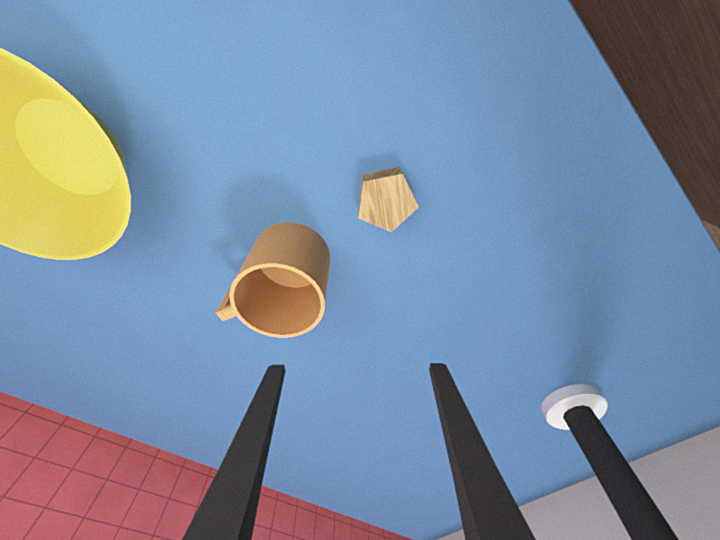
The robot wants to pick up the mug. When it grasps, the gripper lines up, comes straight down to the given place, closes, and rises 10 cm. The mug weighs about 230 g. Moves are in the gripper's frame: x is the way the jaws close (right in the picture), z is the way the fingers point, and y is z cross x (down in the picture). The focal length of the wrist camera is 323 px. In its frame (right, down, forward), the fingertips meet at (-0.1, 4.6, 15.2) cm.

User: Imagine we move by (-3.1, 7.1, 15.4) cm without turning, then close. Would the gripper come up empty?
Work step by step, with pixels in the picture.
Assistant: Open fingertips: (291, 292) and (360, 292)
Their height above the table: 5.9 cm
Way in: clear.
The fingers overlap it by 2.5 cm from their tips.
Width at the pads: 0.4 cm
Once gripped, the pads press on it head-on.
Weight: about 230 g
Center of mass: (282, 275), 4.6 cm horizontally from the middle of where it's gripped
The pads can hold that.
Answer: No.

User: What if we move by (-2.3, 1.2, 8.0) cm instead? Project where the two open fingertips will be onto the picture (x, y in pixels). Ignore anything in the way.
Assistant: (274, 288) and (372, 287)

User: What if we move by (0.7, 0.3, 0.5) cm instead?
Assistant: (301, 363) and (440, 362)

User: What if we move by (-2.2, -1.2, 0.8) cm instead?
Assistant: (236, 338) and (381, 337)

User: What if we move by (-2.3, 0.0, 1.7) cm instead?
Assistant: (246, 341) and (379, 340)

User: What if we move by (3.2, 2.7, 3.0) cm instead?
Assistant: (354, 358) and (468, 357)

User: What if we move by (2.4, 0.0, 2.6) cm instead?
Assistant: (339, 329) and (465, 328)

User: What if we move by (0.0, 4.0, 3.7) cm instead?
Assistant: (303, 364) and (411, 363)

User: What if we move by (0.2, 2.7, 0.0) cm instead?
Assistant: (294, 403) and (426, 401)
